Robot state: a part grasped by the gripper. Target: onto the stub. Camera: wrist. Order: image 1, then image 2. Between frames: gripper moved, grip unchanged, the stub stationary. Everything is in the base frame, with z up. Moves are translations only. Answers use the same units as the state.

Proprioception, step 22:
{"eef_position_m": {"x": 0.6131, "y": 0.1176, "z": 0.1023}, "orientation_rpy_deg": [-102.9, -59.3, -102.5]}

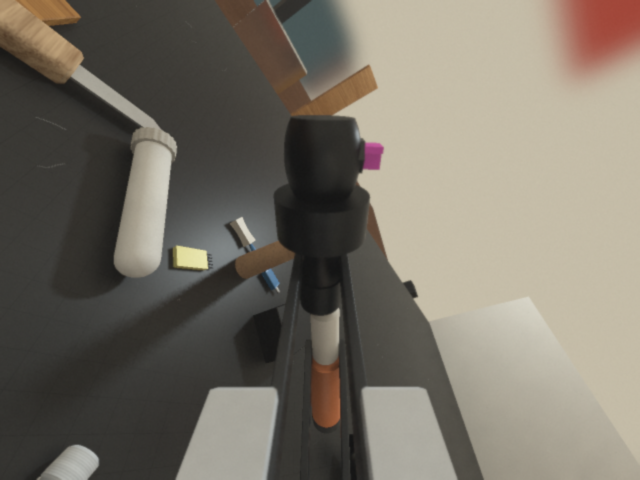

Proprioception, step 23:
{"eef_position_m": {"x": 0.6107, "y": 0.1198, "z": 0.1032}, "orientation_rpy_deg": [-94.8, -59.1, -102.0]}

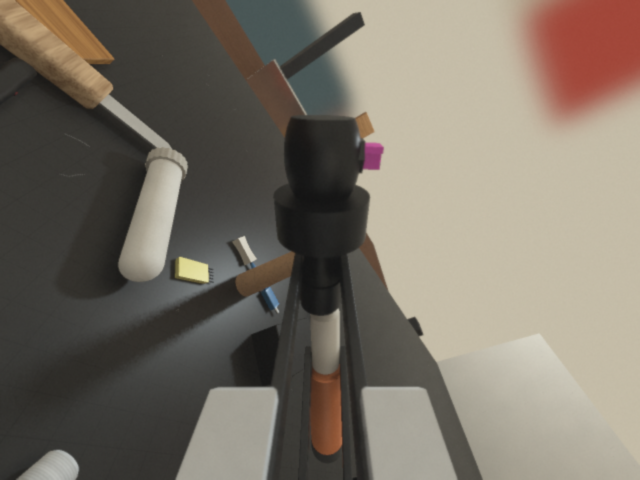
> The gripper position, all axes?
{"x": 0.6107, "y": 0.1198, "z": 0.1032}
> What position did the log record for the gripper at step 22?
{"x": 0.6131, "y": 0.1176, "z": 0.1023}
